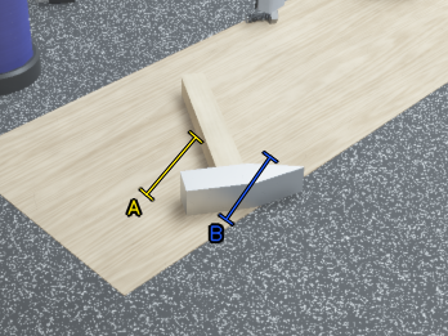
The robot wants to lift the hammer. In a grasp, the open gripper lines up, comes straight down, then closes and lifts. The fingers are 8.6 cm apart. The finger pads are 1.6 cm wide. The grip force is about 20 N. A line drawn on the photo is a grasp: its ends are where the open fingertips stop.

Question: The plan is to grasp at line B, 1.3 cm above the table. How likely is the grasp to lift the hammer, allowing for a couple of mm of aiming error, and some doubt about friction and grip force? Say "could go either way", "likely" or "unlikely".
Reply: likely
